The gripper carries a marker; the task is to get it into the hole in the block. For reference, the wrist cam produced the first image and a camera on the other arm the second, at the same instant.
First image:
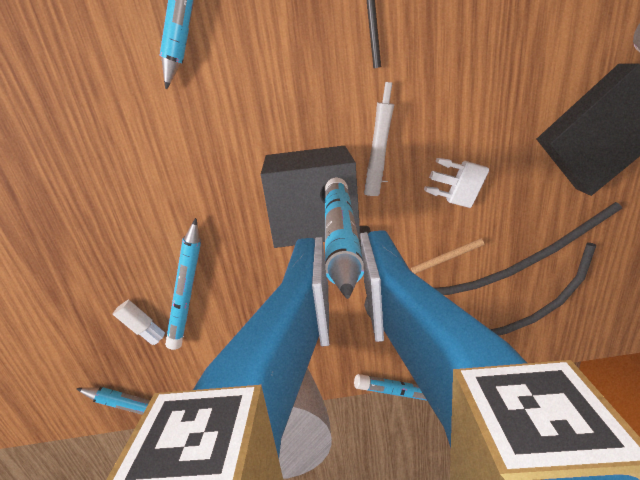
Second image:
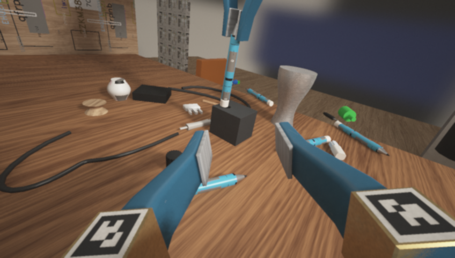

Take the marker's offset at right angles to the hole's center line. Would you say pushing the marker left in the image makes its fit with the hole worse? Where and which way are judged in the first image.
No
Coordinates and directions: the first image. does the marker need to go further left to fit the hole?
yes
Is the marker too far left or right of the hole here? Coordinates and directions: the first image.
right
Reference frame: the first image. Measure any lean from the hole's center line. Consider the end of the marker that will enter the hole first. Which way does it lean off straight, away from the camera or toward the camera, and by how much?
Away from the camera, 4°
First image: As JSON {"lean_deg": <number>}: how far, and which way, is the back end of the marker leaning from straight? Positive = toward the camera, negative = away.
{"lean_deg": 4}
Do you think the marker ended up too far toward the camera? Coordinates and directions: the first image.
Yes
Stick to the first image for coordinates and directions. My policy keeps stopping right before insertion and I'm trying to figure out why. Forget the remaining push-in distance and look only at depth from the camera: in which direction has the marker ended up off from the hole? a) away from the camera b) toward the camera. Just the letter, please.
b
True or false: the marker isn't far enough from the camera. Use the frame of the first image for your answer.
True
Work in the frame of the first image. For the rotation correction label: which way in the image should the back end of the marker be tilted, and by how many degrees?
Right, 4°
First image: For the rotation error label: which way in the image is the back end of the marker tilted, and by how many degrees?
Left, 4°
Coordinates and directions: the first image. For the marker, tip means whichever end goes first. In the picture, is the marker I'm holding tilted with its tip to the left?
No
